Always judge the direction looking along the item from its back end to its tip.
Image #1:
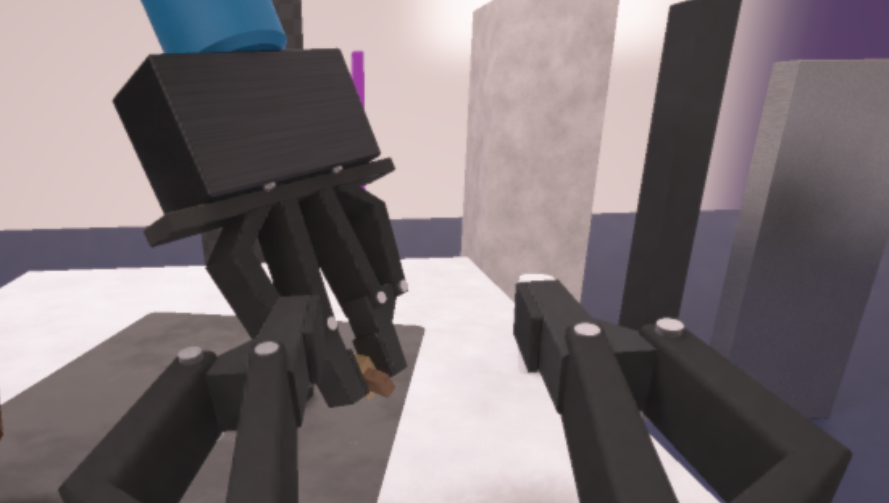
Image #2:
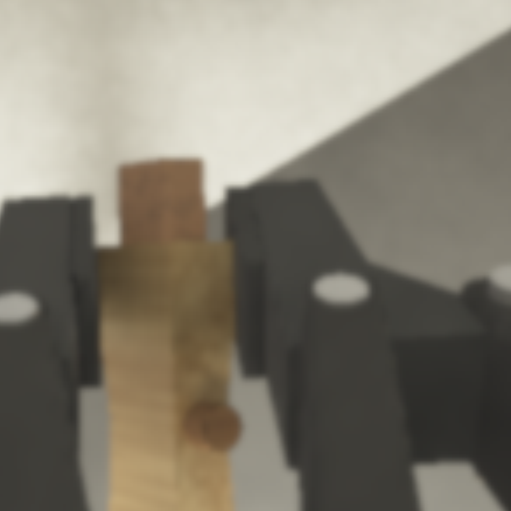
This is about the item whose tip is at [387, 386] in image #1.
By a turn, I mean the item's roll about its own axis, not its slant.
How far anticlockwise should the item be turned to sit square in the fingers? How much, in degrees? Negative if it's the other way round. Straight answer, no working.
32
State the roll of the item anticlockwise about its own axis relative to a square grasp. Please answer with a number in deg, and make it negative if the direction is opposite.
-32
